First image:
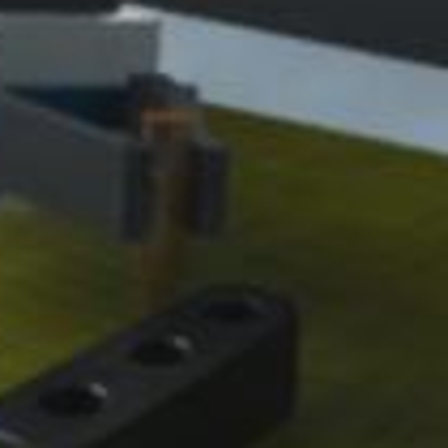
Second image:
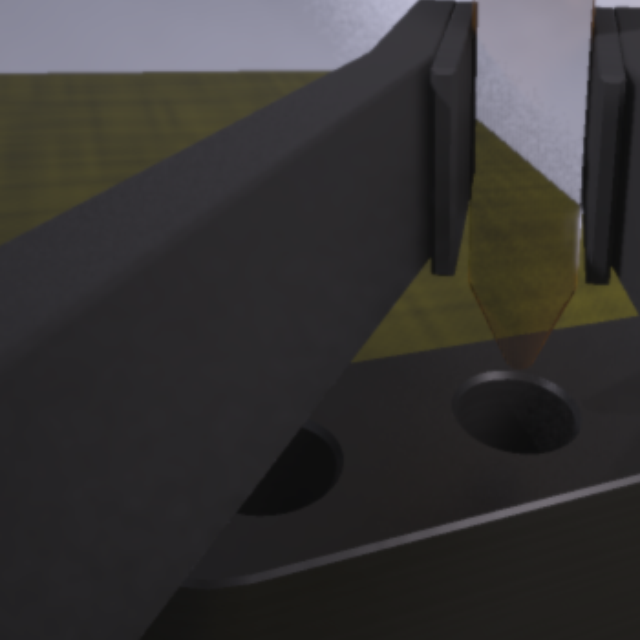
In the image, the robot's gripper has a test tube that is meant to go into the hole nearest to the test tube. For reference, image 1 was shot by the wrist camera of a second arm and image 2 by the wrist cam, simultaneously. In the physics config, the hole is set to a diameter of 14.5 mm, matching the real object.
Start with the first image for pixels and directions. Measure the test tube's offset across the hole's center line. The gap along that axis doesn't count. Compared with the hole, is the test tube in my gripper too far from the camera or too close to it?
It's too far from the camera.

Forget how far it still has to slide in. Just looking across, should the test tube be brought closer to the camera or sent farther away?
closer

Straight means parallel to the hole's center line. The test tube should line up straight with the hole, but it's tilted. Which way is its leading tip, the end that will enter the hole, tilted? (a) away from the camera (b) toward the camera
b

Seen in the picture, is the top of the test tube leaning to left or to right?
right

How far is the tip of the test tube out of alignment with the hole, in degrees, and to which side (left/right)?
4 degrees, left
